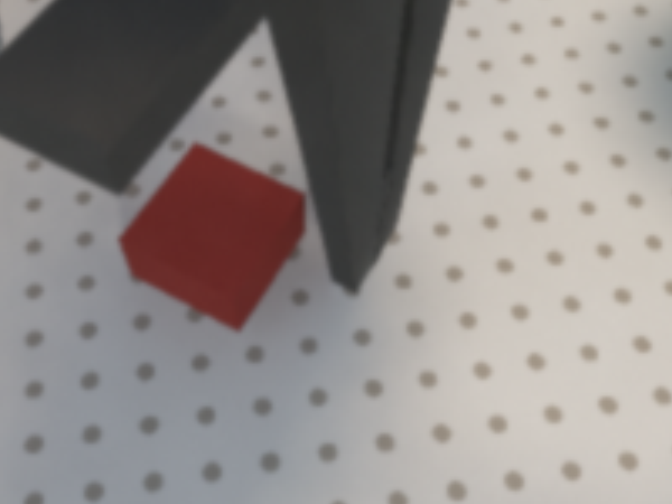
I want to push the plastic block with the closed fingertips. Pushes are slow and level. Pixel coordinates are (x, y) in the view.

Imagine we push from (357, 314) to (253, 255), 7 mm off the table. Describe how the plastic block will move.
It slides along with almost no turn.
